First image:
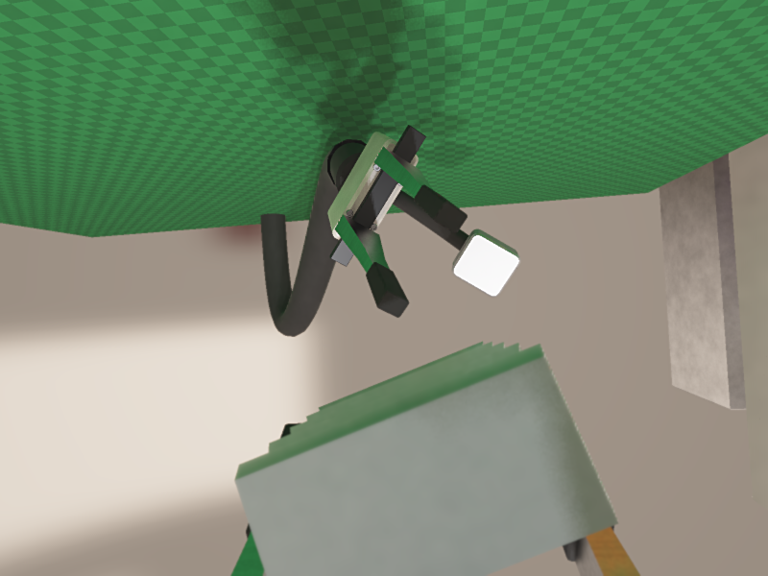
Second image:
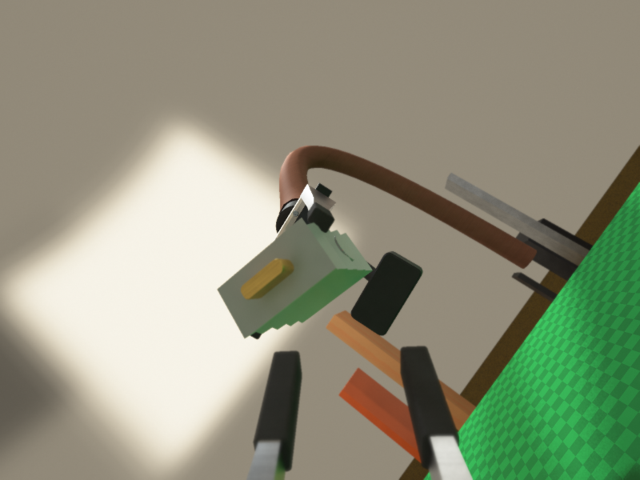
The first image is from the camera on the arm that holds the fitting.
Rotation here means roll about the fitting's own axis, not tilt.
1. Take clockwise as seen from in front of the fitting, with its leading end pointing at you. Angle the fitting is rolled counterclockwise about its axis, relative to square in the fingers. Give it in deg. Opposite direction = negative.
-19
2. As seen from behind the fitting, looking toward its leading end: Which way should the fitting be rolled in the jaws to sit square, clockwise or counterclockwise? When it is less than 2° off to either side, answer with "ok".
clockwise
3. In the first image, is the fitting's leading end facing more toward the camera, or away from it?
away
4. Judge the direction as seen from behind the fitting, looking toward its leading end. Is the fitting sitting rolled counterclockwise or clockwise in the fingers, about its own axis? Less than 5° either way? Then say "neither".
counterclockwise
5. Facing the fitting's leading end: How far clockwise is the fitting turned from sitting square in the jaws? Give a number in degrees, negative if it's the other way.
+19
